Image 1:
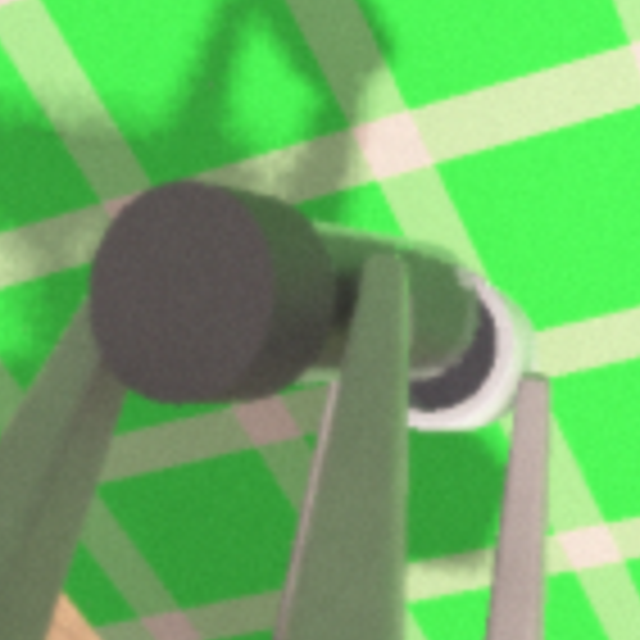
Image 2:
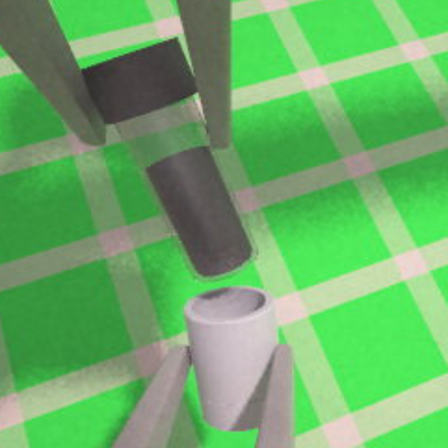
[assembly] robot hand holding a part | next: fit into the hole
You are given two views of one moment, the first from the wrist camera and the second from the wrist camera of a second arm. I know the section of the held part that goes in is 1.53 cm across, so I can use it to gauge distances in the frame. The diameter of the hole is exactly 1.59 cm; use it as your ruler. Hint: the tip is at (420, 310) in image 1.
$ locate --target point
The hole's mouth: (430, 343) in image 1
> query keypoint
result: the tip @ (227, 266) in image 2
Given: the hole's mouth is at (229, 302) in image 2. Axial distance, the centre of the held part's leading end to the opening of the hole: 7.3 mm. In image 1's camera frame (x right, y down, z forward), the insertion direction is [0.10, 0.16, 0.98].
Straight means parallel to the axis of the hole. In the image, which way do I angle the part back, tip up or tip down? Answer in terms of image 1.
Tip down

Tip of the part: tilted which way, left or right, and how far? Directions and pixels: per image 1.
16° to the right

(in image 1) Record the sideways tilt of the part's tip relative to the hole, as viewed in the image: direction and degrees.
Right, 16°

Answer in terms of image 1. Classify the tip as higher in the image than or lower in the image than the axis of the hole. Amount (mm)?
higher, 3 mm

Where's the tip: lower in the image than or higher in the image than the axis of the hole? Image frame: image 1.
higher

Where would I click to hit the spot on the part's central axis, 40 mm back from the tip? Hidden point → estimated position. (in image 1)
(205, 293)

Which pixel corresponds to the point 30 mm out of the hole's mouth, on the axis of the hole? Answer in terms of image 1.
(372, 324)

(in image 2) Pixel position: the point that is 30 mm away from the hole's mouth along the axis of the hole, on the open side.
(210, 162)

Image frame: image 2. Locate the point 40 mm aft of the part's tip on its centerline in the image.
(138, 74)

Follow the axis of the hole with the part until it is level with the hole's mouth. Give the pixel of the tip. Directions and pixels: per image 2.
(231, 296)

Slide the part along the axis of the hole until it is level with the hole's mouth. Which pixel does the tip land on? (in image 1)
(432, 315)
